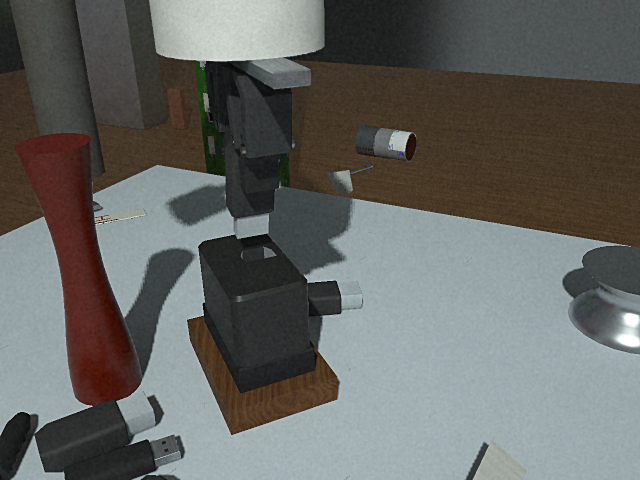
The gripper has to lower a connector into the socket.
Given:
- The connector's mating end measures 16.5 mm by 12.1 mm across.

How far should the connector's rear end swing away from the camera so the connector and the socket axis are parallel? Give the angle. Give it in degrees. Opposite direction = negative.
+13
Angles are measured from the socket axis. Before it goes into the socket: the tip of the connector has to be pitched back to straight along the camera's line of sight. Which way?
Toward the lens
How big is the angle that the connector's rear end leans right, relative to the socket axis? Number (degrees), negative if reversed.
+4
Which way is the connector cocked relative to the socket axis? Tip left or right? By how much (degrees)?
left, 4°
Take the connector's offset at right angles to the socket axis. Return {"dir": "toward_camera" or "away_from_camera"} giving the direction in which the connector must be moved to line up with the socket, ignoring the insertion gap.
{"dir": "toward_camera"}
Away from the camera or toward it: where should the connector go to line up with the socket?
Toward it
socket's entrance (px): (256, 253)
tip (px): (249, 229)
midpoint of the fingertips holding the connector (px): (251, 179)
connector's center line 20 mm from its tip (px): (250, 198)
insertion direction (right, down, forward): [0.02, 0.89, 0.45]
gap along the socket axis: 12.6 mm
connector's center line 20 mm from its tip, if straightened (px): (246, 194)
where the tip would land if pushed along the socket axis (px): (251, 250)
